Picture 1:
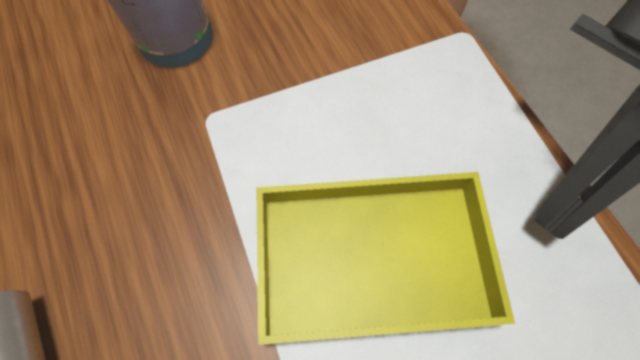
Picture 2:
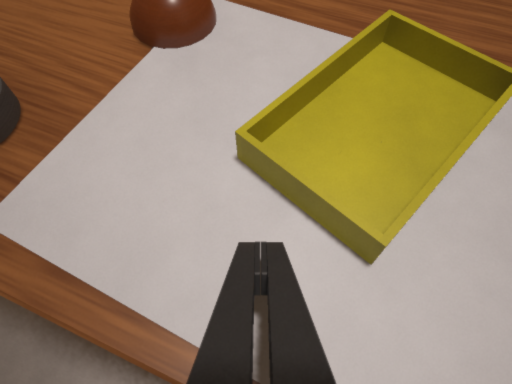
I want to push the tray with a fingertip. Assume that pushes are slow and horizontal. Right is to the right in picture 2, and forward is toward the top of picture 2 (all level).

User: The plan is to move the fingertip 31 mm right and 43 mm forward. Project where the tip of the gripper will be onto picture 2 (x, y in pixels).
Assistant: (323, 169)

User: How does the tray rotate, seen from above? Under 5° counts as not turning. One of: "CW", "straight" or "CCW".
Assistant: straight
